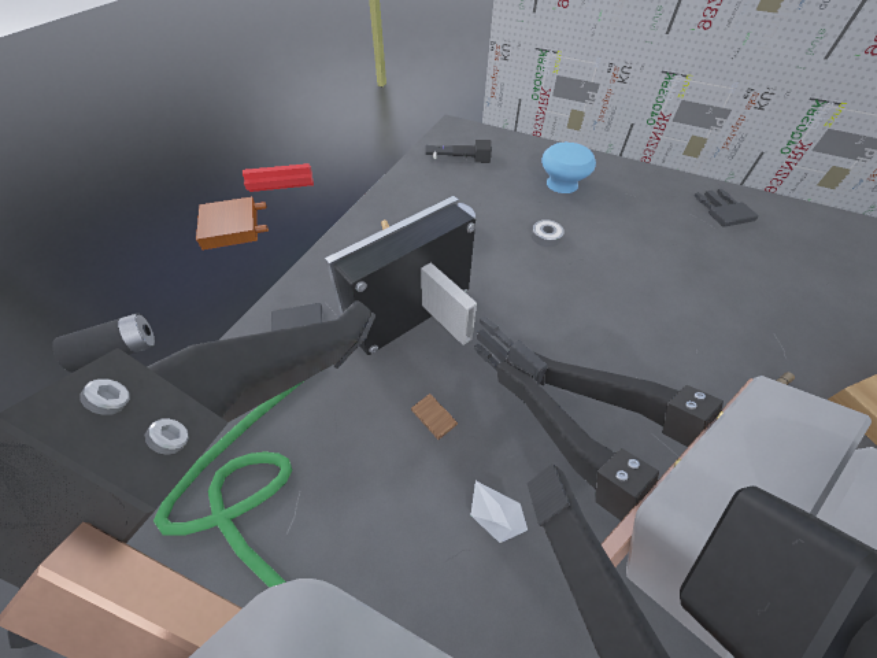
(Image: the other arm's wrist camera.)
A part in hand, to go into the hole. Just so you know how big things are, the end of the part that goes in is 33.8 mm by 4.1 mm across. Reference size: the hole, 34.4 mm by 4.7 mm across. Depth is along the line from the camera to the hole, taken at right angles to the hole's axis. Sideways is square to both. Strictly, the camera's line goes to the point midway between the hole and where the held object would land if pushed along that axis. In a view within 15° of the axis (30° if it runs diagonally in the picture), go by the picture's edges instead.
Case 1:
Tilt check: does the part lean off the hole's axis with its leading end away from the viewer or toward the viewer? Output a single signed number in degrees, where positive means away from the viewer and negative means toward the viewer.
0

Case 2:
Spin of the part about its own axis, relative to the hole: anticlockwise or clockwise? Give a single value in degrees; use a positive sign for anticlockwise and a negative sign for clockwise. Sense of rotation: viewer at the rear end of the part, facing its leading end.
-4
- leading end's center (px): [478, 333]
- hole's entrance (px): [469, 325]
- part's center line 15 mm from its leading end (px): [495, 348]
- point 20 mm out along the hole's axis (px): [491, 344]
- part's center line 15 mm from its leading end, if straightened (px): [495, 348]
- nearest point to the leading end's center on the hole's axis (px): [478, 333]
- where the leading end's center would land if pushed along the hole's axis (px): [469, 324]
